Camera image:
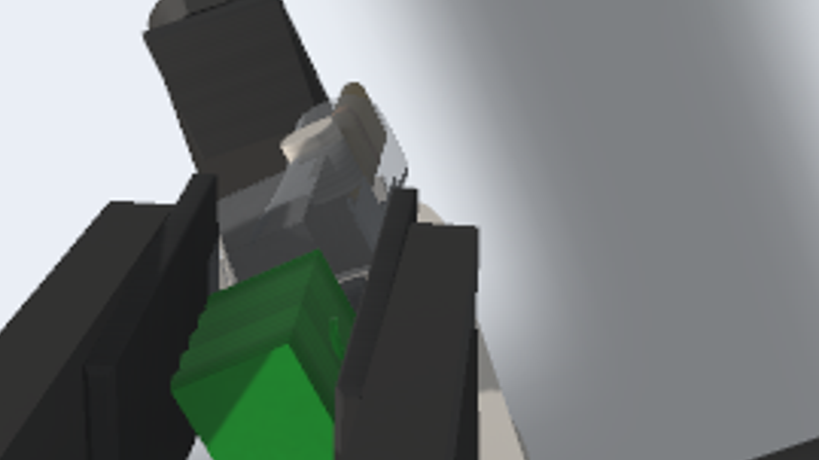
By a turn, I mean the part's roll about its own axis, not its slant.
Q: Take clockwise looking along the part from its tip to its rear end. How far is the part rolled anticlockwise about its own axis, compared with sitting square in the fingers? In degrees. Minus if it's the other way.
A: -29
